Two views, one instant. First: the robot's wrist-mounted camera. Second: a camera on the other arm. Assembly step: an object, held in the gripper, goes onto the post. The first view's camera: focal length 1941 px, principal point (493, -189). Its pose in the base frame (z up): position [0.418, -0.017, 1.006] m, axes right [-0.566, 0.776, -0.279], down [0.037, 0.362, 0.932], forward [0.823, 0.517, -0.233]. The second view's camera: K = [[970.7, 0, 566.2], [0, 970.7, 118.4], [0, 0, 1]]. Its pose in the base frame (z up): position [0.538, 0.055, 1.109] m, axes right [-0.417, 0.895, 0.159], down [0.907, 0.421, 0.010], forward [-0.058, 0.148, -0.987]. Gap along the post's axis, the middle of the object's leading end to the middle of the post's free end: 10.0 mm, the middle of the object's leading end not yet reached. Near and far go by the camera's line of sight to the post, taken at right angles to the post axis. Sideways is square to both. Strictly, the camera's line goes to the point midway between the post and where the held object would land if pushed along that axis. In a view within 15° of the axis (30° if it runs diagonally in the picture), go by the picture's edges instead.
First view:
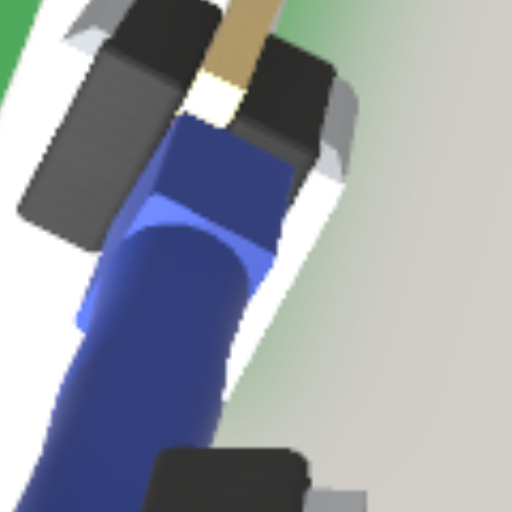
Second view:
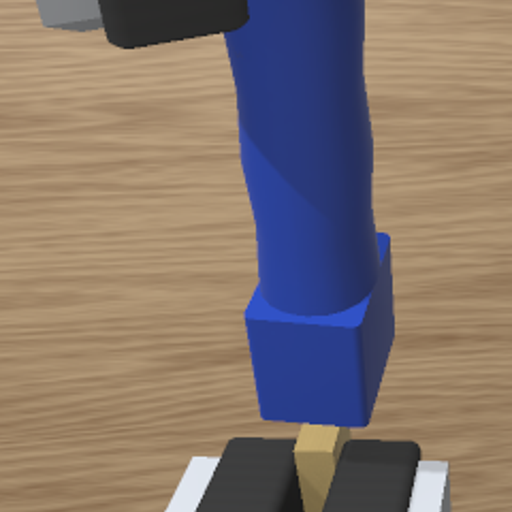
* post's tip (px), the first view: (205, 114)
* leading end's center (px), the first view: (202, 199)
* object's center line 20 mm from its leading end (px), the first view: (159, 338)
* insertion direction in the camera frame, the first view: [0.03, -0.26, 0.97]
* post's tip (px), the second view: (320, 426)
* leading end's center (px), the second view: (331, 374)
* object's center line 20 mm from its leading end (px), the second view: (315, 223)
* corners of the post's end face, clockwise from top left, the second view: (309, 402), (346, 403), (332, 451), (293, 451)
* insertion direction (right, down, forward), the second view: [-0.01, 0.87, 0.49]
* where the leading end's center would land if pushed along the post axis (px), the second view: (341, 442)
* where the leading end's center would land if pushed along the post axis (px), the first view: (222, 148)

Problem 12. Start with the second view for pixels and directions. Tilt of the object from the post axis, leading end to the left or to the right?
left

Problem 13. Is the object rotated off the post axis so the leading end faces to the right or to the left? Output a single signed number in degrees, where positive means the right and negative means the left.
-2

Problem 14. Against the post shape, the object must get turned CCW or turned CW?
CCW

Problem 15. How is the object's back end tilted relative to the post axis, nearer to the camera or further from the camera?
nearer

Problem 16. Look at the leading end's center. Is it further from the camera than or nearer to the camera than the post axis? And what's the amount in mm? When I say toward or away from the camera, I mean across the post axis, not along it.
3.0 mm nearer

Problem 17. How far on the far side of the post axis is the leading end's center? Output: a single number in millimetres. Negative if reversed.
-3.0

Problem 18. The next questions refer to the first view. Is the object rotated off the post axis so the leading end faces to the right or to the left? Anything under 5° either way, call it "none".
none

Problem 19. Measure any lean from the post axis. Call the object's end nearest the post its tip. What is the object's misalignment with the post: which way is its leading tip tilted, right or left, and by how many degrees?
Left, 2 degrees
